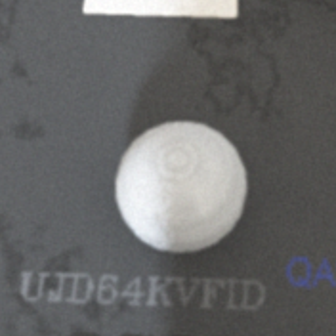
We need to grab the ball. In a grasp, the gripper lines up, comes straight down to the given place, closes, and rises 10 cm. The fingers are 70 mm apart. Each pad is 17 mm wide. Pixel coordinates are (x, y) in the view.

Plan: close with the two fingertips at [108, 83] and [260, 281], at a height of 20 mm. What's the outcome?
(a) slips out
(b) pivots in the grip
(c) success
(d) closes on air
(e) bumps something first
c
